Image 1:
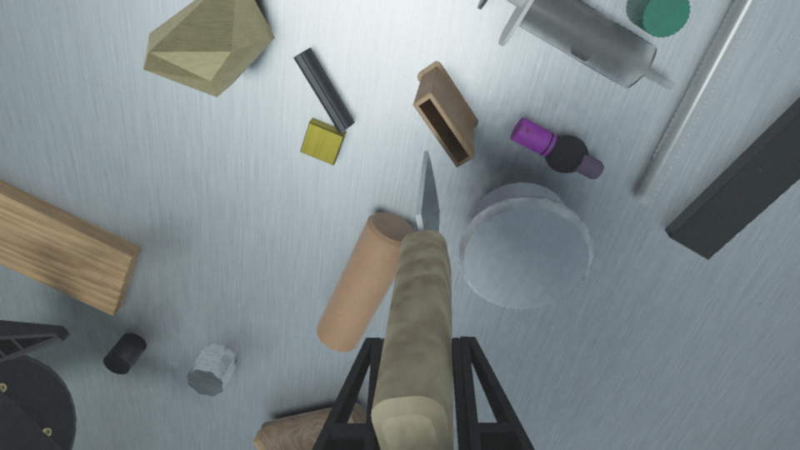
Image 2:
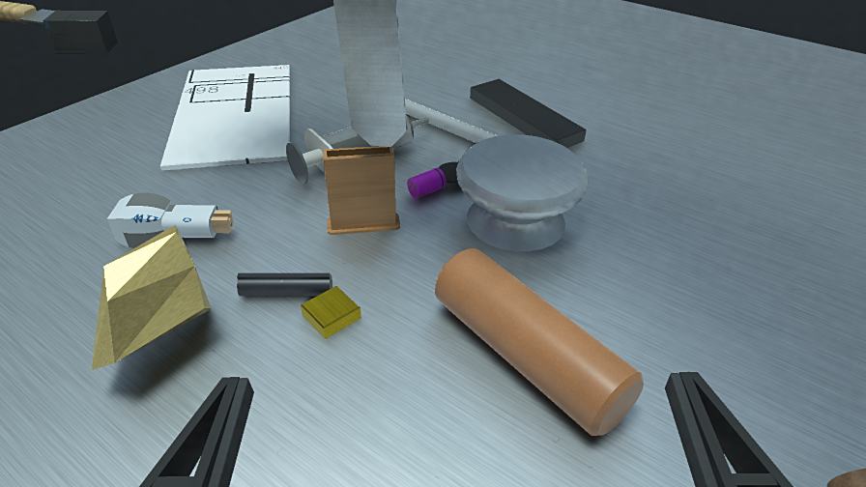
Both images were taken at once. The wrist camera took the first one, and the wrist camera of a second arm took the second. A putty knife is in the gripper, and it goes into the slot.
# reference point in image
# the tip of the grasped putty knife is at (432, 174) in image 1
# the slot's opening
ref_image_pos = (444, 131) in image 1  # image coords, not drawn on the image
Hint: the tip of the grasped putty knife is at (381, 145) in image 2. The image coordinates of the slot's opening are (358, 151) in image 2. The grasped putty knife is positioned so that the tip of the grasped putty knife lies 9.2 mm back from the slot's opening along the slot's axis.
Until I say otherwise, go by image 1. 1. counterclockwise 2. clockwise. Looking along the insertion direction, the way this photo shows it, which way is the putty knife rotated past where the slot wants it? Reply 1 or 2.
2
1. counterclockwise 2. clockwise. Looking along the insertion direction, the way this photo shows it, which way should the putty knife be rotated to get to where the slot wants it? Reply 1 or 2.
1
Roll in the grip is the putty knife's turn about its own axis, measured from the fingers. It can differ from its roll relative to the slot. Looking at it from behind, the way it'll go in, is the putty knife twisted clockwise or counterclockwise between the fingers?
counterclockwise
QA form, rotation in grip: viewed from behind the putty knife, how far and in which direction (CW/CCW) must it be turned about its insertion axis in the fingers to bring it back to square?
10° CW
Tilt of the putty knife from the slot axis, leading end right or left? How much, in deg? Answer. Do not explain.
Left, 1 degree
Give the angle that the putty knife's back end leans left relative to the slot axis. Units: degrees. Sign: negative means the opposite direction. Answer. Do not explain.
-1
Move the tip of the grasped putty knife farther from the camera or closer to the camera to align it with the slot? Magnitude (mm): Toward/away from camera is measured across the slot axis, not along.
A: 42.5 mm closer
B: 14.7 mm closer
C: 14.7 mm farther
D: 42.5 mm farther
B
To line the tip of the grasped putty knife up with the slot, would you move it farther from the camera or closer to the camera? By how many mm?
Closer, 14.7 mm
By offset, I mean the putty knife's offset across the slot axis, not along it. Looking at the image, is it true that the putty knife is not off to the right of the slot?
Yes
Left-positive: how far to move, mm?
-2.3 mm
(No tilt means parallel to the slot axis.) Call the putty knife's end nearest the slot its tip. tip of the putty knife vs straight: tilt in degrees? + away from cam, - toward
+6°
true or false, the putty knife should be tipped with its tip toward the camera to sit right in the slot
true
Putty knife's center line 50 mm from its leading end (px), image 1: (428, 229)
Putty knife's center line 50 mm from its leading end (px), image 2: (367, 28)
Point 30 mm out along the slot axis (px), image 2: (354, 90)
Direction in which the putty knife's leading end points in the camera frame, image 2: [0.05, 0.81, 0.58]
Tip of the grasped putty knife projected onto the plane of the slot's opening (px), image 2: (381, 163)
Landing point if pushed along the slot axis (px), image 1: (434, 164)
